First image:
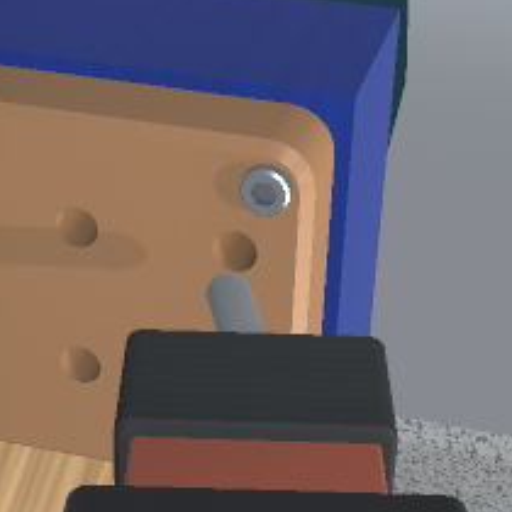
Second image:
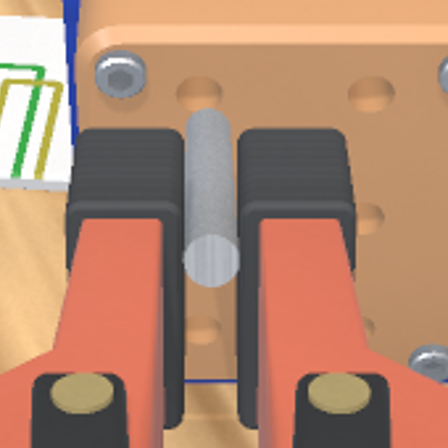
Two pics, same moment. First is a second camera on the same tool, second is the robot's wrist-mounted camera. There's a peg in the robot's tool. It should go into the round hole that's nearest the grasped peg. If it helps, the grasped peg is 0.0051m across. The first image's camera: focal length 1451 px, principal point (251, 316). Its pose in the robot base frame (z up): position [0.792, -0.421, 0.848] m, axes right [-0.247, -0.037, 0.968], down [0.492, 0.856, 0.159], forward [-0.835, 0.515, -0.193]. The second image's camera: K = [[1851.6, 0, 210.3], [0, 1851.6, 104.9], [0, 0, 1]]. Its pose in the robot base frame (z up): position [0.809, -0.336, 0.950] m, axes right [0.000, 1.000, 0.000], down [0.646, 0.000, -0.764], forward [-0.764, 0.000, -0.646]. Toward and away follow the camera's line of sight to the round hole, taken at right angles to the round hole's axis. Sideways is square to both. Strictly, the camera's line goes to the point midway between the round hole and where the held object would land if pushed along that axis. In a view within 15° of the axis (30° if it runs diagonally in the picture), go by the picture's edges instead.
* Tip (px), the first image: (227, 291)
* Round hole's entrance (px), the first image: (234, 251)
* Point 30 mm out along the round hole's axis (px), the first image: (160, 383)
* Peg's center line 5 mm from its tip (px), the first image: (235, 314)
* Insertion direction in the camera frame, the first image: [0.25, -0.49, 0.83]
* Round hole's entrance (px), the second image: (199, 94)
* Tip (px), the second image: (207, 129)
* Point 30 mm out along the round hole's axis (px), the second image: (198, 276)
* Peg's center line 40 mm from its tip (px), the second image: (211, 251)
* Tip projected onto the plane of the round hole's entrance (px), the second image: (207, 85)
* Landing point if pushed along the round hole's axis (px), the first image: (245, 260)

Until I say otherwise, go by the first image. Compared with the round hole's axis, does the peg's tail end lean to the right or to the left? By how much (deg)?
Right, 23°

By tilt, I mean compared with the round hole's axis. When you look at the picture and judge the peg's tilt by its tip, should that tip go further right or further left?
The tip should go further right.

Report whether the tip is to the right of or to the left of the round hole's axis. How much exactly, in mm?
Right, 1.6 mm

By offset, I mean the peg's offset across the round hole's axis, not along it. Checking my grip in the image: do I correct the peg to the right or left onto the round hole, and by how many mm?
Left, 1.6 mm

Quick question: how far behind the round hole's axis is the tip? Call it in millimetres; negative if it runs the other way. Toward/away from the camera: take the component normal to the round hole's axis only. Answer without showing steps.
0.4

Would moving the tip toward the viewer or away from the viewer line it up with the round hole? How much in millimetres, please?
Toward, 0.4 mm
